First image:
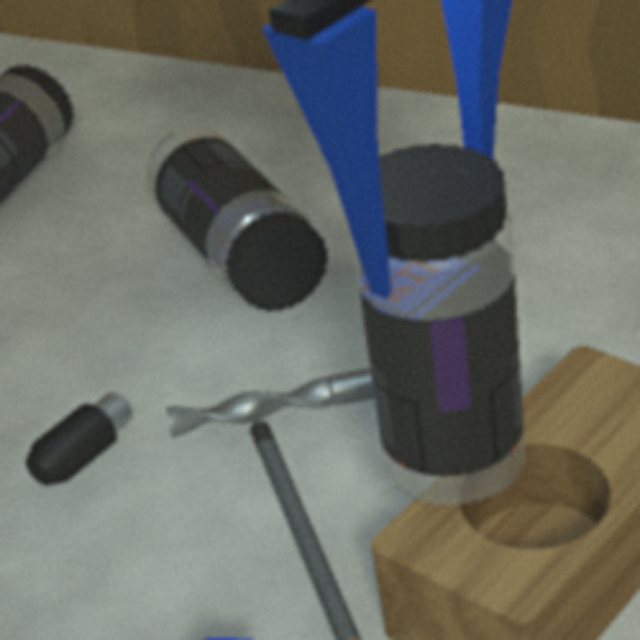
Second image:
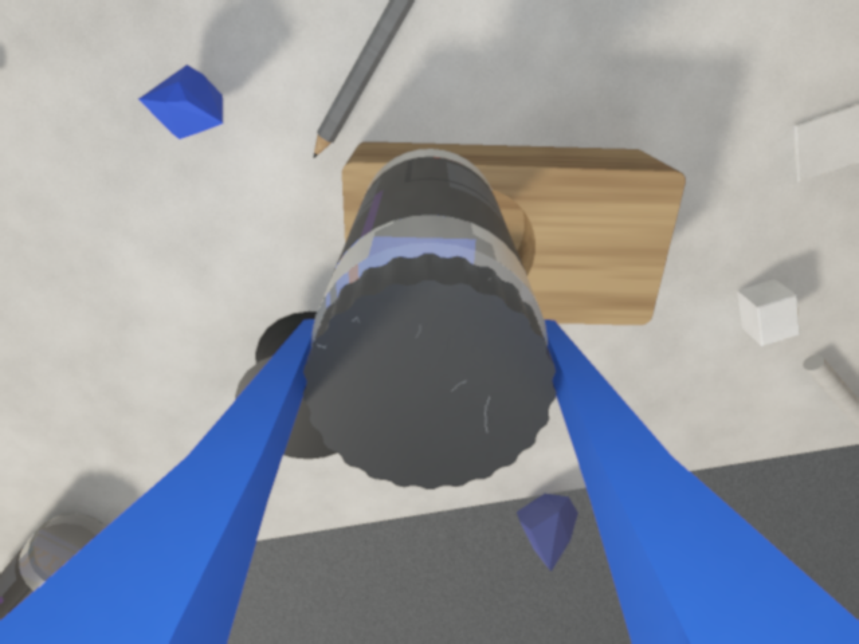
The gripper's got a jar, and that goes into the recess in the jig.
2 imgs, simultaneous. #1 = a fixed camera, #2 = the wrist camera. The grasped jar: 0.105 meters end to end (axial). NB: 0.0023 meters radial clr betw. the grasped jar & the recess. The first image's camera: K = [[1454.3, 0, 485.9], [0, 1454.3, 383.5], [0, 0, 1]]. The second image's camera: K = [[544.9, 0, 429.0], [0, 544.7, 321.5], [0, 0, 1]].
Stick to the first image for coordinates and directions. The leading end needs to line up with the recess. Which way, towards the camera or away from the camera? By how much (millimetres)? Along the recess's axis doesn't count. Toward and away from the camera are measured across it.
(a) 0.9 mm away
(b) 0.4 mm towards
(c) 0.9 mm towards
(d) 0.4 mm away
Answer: a

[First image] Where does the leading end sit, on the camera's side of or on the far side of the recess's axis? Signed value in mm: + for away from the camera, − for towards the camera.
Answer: -0.9

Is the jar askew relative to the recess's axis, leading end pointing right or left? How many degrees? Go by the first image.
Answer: 0.0 deg

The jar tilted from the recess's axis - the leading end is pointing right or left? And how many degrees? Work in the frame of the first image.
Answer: 0.0 deg
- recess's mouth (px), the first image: (534, 494)
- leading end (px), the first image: (454, 459)
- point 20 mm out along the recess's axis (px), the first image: (532, 450)
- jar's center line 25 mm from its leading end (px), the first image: (449, 400)
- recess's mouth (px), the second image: (470, 251)
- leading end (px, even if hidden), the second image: (429, 217)
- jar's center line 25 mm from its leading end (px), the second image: (429, 241)
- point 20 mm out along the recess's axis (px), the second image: (474, 271)
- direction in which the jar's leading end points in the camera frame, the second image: [0.00, -0.47, 0.88]
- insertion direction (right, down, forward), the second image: [0.00, -0.47, 0.88]
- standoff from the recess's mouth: 19.3 mm
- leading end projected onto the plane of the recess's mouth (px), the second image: (429, 202)
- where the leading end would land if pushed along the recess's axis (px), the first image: (459, 502)

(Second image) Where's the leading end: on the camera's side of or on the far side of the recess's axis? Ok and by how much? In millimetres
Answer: 21.5 mm to the camera's side

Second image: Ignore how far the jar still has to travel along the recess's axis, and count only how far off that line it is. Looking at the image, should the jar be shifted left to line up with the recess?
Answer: No
